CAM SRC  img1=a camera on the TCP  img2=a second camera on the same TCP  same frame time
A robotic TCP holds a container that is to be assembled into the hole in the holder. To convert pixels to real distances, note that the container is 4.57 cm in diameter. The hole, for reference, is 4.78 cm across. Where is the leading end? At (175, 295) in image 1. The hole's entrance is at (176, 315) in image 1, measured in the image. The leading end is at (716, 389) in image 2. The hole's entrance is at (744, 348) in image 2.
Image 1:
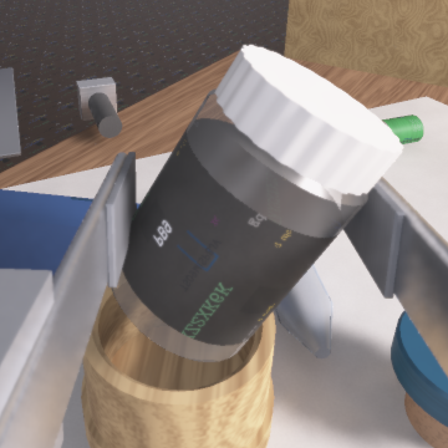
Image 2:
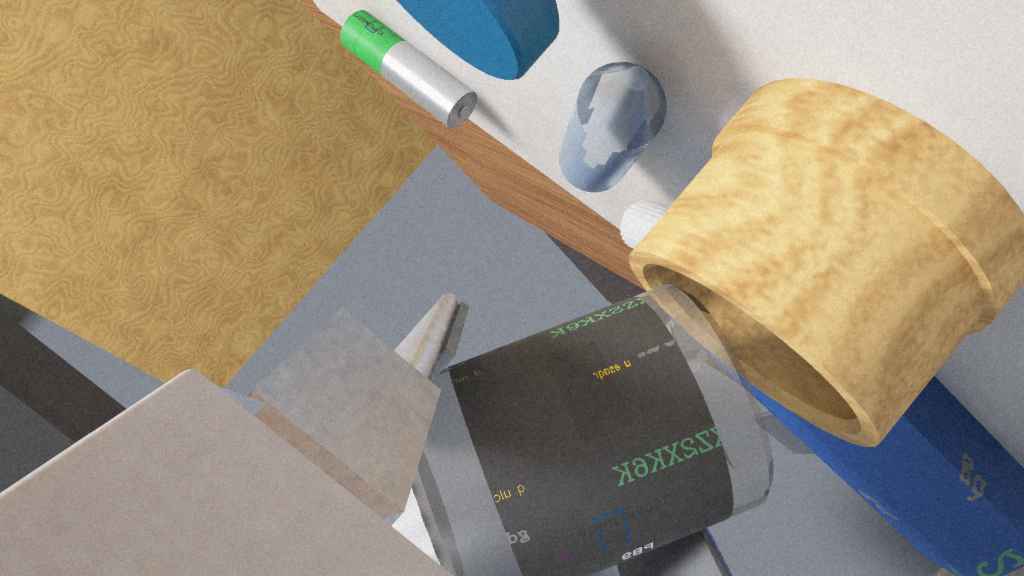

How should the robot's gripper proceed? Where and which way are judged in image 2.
Swing the container's back end 27° right and 10° farther from the camera, pivoting on its leading end. Move the container 0.08 cm left and 0.20 cm farther from the camera. Then push it straight in.
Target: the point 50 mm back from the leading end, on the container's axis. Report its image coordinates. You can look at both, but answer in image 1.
(270, 164)
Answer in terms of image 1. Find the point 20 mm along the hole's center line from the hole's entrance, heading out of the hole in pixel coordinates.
(176, 264)
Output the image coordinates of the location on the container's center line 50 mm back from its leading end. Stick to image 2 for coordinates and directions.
(478, 483)
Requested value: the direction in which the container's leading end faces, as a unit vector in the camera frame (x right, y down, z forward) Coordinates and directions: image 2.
[0.93, -0.35, 0.08]
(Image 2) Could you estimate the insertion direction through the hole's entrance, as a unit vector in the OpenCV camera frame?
[0.65, -0.76, 0.06]
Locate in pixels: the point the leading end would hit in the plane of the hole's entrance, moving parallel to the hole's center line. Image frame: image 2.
(749, 349)
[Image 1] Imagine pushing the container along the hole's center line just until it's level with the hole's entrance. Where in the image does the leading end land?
(176, 321)
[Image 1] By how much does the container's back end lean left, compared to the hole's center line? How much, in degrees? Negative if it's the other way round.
-29
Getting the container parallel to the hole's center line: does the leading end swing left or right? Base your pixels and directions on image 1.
Right
